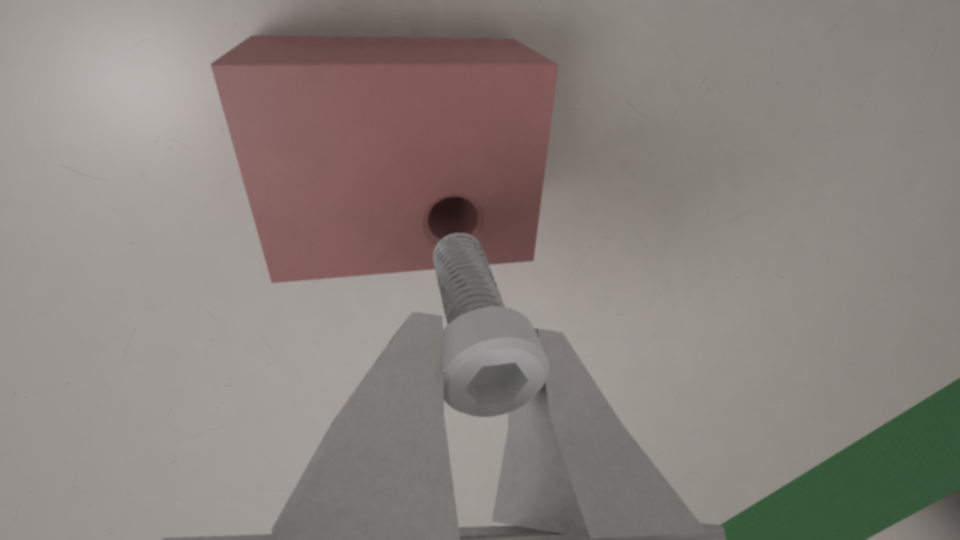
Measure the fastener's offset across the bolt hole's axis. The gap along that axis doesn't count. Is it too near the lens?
No

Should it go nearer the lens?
Yes

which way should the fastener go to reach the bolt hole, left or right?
right

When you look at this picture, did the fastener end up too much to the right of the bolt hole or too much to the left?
left
